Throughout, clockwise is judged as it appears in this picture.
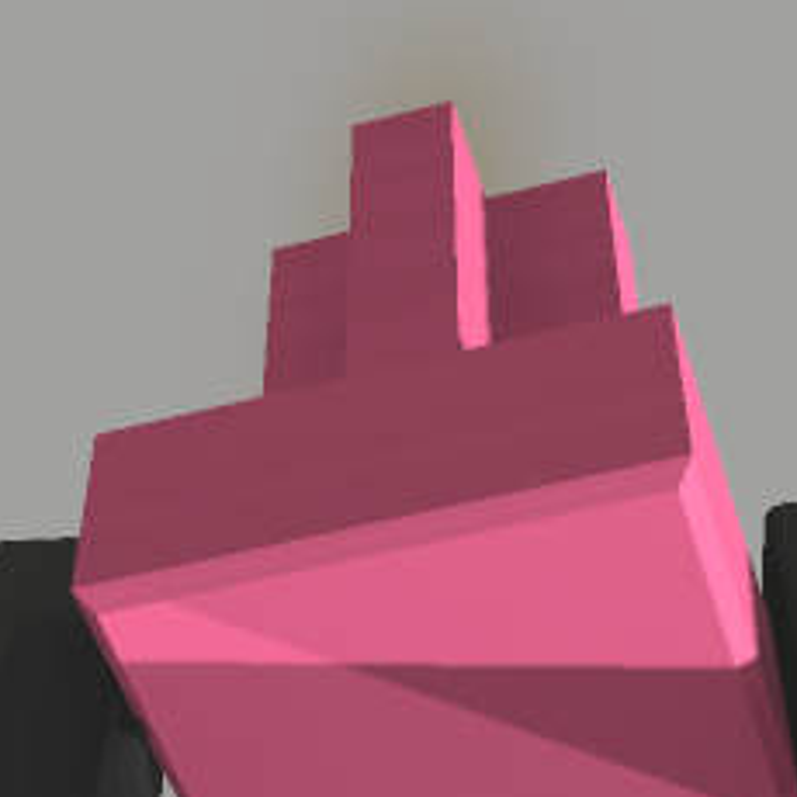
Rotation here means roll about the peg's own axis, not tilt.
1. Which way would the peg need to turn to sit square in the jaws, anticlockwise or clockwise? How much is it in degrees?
Clockwise, 13.6 degrees
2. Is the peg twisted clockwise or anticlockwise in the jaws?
Anticlockwise
